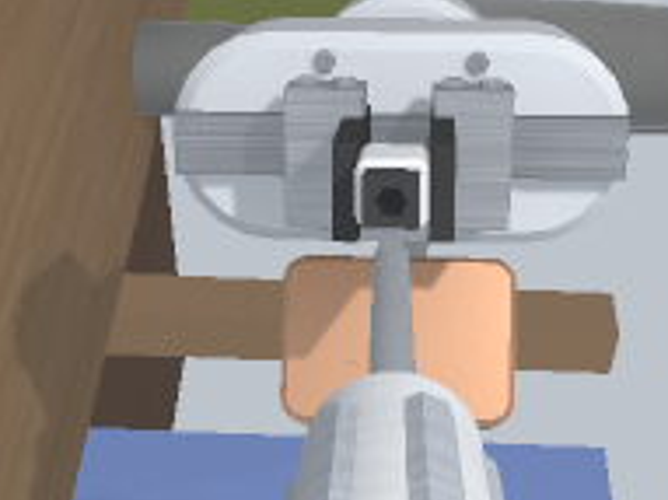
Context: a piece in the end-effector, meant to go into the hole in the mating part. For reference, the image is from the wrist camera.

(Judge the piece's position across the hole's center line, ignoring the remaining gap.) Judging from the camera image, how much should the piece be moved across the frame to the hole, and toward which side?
1 mm toward the left
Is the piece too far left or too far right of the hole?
right
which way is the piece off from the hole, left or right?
right
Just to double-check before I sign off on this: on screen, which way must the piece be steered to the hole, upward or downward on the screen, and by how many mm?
Upward, 1 mm
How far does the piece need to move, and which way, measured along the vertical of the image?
1 mm toward the top
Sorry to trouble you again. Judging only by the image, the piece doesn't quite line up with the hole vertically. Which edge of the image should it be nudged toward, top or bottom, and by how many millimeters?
Top, 1 mm
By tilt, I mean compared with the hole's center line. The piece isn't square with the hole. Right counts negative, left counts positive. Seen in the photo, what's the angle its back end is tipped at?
-1.8°
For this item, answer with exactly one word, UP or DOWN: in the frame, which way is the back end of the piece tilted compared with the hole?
UP
